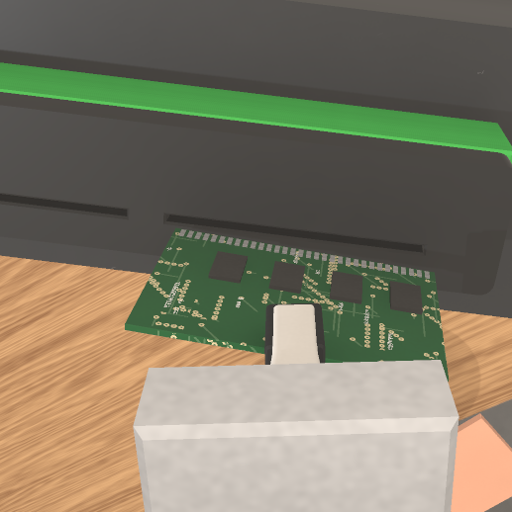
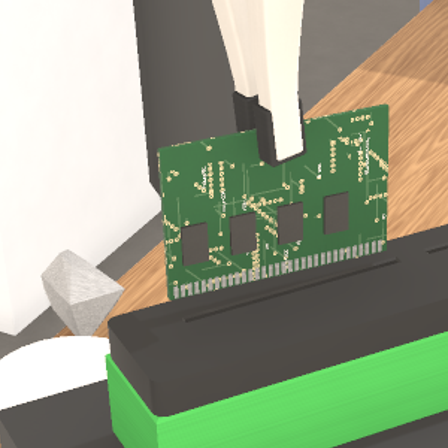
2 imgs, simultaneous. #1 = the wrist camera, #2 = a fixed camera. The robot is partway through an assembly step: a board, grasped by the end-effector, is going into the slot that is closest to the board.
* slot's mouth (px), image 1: (294, 234)
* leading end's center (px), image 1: (304, 252)
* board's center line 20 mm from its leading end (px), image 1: (297, 293)
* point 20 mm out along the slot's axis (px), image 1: (288, 269)
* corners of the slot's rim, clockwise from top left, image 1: (169, 215), (421, 246), (419, 253), (169, 222)
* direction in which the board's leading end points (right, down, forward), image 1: [0.08, -0.44, 0.89]
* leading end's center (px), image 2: (279, 274)
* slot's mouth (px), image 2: (294, 288)
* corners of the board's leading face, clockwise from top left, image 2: (171, 297), (380, 249), (382, 251), (174, 300)
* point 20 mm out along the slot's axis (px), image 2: (293, 225)
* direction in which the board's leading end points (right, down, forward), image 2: [0.03, 0.85, 0.53]
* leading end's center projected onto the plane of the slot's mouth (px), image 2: (280, 287)
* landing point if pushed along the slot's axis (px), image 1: (305, 245)
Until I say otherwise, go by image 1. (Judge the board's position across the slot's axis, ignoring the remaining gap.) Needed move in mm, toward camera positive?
2.6 mm
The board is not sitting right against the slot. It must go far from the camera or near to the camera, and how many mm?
Near to the camera, by 2.6 mm.
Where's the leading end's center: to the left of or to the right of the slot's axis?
right
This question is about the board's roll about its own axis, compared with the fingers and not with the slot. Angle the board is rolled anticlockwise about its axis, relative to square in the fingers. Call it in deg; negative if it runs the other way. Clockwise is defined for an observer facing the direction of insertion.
-9
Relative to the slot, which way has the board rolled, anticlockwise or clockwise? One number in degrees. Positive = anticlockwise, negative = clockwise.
-2
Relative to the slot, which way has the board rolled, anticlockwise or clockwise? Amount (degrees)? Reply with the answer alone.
clockwise, 2 degrees
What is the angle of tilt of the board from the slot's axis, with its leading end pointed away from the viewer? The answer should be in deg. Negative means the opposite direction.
-3
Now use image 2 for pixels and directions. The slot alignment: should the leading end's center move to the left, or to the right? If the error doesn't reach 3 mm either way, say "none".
right
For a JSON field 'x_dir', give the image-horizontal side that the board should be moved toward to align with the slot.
right
